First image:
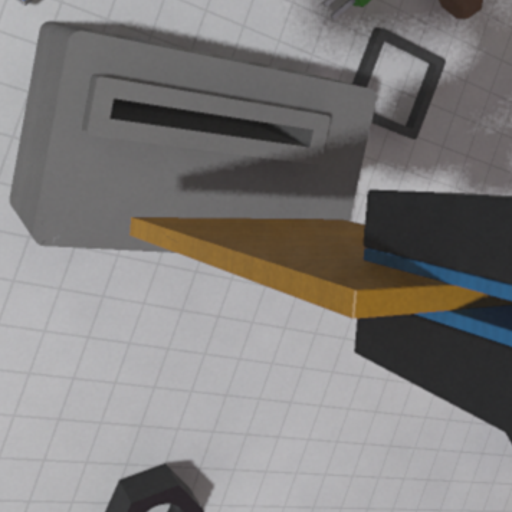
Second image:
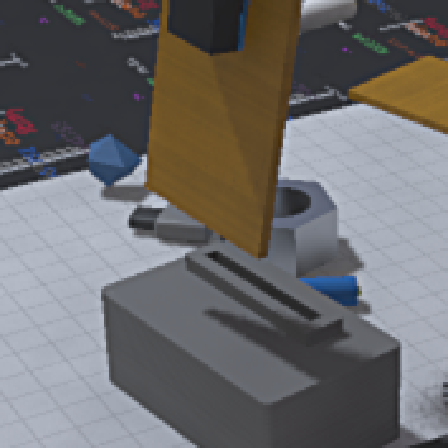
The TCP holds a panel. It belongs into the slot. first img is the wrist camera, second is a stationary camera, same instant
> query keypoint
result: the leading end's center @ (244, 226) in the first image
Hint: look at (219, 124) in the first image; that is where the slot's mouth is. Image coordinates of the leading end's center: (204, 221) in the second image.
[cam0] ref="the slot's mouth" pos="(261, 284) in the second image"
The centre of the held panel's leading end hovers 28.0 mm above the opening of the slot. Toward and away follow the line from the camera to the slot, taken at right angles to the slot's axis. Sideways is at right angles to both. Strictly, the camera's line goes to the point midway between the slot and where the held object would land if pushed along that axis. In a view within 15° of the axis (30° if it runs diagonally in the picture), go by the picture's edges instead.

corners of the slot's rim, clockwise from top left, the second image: (203, 254), (216, 249), (323, 316), (310, 321)
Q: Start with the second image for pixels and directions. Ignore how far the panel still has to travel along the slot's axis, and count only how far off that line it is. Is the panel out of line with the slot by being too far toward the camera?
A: Yes
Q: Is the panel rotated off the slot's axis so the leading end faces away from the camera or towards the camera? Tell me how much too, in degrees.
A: towards, 2°
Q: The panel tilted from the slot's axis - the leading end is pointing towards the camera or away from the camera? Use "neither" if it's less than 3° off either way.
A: neither
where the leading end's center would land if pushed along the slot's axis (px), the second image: (209, 302)
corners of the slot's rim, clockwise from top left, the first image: (113, 98), (313, 129), (309, 147), (109, 118)
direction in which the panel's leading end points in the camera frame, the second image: [-0.16, 0.86, 0.48]
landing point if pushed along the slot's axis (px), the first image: (200, 196)
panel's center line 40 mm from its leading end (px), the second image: (219, 95)
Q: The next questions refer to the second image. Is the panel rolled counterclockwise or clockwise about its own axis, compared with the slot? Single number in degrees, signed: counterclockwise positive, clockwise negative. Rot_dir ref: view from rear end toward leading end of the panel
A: 3
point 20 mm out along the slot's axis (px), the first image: (251, 139)
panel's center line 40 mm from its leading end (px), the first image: (345, 253)
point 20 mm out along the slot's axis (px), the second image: (259, 227)
